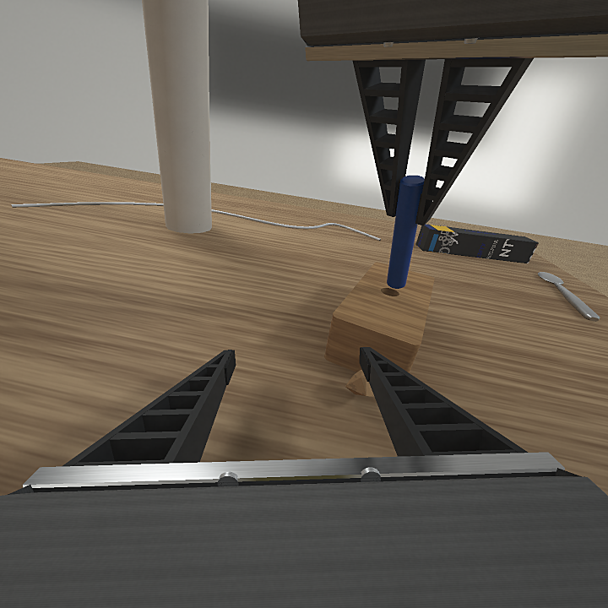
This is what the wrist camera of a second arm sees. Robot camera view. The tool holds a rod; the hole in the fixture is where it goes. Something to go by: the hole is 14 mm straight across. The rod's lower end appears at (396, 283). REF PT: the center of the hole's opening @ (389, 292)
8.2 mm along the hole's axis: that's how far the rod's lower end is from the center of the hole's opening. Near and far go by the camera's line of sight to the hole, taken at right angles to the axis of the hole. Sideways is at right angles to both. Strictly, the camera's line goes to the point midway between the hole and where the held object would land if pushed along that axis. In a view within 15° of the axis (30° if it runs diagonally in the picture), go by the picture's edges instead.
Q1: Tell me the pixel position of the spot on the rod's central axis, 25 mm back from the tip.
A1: (400, 255)
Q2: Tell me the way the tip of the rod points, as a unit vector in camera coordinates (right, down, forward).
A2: [0.09, 0.71, 0.70]
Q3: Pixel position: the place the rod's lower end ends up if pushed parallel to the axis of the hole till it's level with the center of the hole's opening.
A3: (393, 293)
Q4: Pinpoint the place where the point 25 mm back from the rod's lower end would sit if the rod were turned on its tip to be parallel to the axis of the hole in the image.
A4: (405, 251)
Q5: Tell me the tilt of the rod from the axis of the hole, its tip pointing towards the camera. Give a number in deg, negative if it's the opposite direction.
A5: -19
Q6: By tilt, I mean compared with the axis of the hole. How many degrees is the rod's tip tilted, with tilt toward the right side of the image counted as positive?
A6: 6°
